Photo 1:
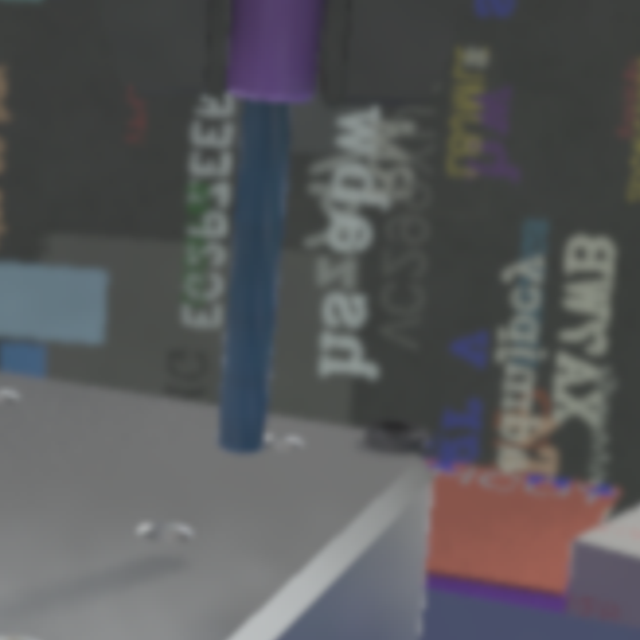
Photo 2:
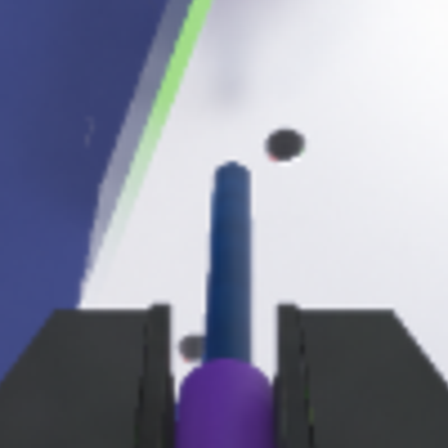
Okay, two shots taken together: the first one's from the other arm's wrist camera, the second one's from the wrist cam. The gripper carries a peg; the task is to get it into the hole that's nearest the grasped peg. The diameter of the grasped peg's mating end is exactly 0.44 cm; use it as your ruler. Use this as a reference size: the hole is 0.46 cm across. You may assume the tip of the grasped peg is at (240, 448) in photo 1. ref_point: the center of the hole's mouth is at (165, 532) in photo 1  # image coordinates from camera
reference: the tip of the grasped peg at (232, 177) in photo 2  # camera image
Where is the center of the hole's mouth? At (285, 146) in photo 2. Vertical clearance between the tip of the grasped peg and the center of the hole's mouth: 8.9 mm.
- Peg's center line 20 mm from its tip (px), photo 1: (257, 233)
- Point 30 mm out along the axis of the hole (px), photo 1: (183, 214)
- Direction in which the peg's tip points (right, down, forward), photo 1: [-0.07, 0.98, 0.18]
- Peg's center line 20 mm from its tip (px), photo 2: (229, 294)
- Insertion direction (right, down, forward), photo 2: [0.00, -0.44, 0.90]
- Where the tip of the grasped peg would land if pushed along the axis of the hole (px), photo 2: (231, 135)
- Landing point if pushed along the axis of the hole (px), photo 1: (234, 542)
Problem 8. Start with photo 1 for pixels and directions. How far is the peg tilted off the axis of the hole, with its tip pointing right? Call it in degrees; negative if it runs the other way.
-1
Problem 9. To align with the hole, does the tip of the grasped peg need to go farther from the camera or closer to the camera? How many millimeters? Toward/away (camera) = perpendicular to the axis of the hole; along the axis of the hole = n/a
2 mm farther
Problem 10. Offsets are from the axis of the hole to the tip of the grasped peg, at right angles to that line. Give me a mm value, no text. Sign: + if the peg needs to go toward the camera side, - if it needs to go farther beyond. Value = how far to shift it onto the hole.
-2
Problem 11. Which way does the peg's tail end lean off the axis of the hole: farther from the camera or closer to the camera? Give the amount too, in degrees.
0°
